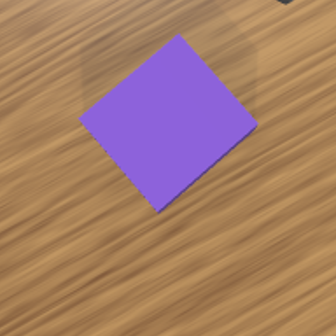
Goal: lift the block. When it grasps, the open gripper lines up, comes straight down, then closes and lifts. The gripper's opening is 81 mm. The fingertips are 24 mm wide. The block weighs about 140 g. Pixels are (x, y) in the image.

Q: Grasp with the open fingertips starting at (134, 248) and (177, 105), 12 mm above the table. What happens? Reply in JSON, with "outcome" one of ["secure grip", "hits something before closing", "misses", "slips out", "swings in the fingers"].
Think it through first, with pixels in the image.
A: Way in: a finger hits the block at (198, 105).
Answer: {"outcome": "hits something before closing"}
